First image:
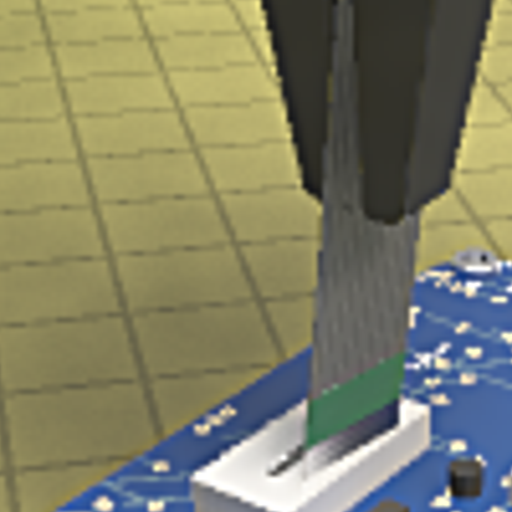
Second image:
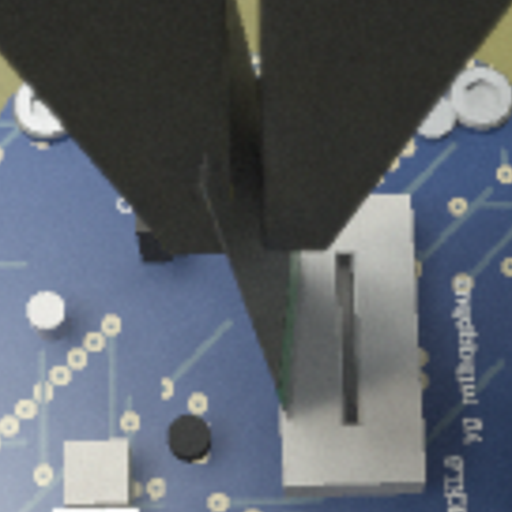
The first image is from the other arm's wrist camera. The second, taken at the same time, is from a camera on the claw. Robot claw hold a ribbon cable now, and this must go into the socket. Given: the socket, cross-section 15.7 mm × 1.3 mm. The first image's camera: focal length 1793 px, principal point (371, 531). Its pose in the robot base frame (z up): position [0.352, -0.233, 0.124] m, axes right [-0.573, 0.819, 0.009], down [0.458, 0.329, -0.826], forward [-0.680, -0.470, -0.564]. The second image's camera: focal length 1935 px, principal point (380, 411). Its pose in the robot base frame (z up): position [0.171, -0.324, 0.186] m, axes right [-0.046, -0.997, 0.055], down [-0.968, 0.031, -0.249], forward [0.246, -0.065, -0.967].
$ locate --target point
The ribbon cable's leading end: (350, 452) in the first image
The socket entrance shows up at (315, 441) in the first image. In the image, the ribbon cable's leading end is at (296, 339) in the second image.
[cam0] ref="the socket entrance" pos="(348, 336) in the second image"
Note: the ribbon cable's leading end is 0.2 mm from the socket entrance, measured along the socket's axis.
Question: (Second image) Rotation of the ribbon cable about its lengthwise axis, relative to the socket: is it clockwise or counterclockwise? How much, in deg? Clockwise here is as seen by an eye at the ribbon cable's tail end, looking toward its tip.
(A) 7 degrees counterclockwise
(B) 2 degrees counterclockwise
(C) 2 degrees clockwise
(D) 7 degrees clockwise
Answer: D
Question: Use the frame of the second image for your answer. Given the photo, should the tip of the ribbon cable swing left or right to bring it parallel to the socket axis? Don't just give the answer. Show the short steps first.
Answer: Tip at (296, 339)
30 mm back along its center line: (258, 215)
If it were straight, that would be at (301, 222)
The difference has a component of 44.2 px left
At about 13.78 px/mm, that's 44.2 / 13.78 = 3.2 mm
Its tail end leans asin(3.2 / 30) = 6° that way, so its tip points right
Answer: left
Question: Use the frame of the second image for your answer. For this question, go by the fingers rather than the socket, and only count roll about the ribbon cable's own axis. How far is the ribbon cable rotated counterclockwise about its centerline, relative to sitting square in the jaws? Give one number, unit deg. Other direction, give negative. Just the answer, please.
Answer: -7
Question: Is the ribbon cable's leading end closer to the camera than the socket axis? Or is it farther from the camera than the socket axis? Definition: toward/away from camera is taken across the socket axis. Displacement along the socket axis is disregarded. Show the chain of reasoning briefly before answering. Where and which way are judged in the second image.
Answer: The second image: tip at (296, 339), socket at (348, 336)
The first image: tip at (350, 452), socket at (315, 441)
Let g be the gap along the axis, d the offset away from the second image's camera, and s the offset to the right in the second image
s ≈ -4.5 mm
In the second image it looks -0.8 mm out along the axis: 0.29 g + 0.96 d + 0.04 s = -0.8
In the first image it looks -1.2 mm out along the axis: 0.85 g - 0.37 d + 0.36 s = -1.2
Solving: g = 0.2 mm, d = -0.7 mm
Answer: closer
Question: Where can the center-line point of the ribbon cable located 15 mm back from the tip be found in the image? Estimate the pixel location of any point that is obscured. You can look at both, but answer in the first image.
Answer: (362, 333)
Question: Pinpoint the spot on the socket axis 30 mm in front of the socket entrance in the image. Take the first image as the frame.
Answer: (312, 180)
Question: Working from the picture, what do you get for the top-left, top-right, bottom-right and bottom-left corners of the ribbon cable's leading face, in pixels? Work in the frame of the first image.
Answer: (303, 478), (394, 425), (396, 427), (305, 480)
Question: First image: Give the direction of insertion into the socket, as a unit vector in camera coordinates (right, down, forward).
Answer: [-0.01, 0.83, 0.56]
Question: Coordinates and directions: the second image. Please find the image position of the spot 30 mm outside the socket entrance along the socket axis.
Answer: (364, 220)
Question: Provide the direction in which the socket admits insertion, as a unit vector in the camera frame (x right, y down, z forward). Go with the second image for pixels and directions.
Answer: [-0.06, 0.25, 0.97]
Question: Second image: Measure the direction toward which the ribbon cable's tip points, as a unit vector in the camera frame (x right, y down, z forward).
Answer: [0.05, 0.27, 0.96]
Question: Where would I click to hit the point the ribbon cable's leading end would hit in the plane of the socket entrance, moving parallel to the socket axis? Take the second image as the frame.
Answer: (296, 339)
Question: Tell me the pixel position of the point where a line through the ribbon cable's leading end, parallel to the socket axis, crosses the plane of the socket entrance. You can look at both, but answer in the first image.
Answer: (350, 454)
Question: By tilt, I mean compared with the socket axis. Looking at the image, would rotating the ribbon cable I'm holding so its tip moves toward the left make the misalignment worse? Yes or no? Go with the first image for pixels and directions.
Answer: Yes
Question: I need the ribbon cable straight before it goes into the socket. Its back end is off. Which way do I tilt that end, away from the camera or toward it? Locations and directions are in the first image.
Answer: Away from the camera.
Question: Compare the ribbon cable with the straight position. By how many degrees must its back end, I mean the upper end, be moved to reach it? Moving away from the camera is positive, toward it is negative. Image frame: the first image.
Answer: +5°
